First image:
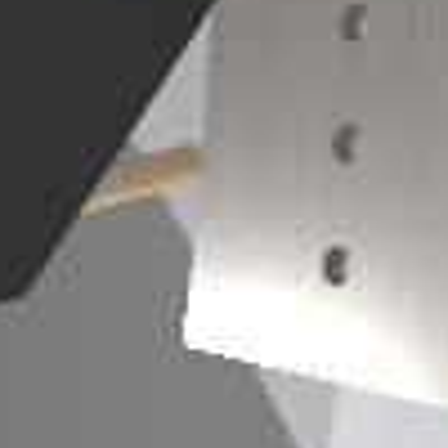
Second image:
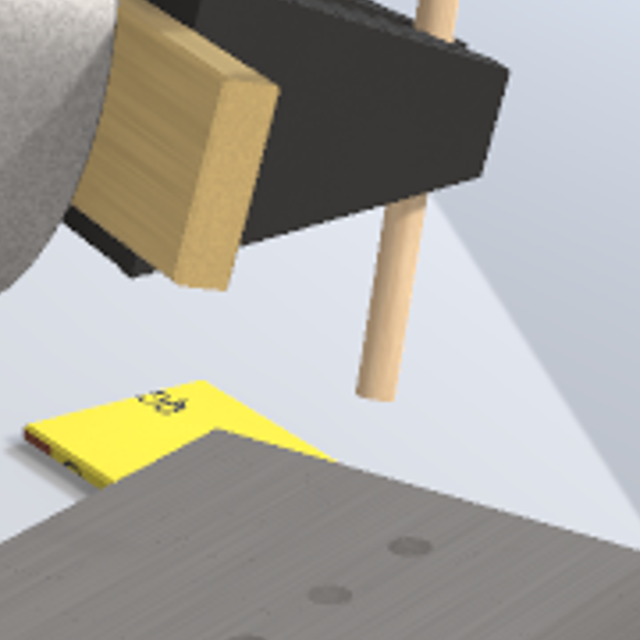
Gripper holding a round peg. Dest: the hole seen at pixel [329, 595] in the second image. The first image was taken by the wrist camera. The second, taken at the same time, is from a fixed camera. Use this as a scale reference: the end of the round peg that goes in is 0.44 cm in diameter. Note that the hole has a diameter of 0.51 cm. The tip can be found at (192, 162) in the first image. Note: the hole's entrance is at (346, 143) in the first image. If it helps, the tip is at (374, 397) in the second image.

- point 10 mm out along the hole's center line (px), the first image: (290, 133)
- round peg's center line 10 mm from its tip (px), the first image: (124, 180)
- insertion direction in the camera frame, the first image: [0.90, 0.04, 0.44]
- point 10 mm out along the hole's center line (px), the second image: (329, 513)
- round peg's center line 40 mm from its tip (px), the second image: (433, 31)
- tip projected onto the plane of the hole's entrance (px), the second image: (374, 586)
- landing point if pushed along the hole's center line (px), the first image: (328, 180)
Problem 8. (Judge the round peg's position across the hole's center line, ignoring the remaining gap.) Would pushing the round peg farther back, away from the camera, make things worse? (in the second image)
Yes
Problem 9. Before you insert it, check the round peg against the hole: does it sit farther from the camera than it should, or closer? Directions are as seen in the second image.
Farther
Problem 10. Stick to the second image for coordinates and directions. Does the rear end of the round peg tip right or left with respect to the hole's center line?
right
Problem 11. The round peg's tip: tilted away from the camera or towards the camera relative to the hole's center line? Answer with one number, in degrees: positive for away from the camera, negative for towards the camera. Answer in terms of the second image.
-15
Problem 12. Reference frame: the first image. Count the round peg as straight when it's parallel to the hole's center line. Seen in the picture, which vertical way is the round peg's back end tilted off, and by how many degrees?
Down, 17°
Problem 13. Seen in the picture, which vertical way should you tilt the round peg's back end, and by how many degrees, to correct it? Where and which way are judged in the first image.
Up, 17°
